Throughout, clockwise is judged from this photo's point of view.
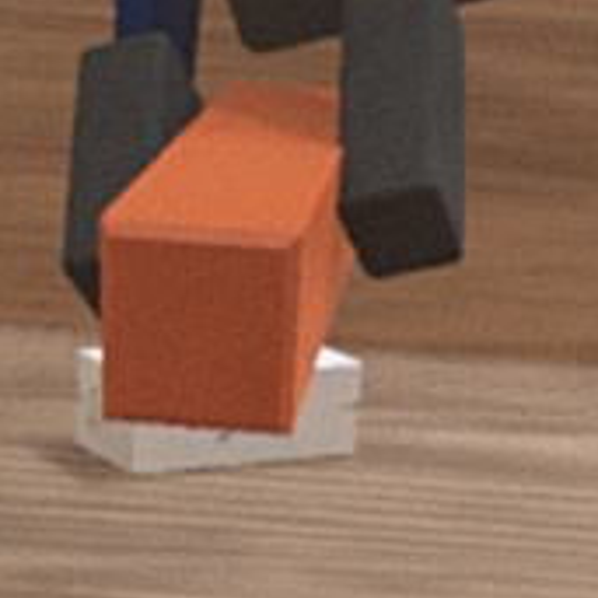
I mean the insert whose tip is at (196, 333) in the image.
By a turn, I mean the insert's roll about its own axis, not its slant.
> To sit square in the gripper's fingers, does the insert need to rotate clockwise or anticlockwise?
anticlockwise
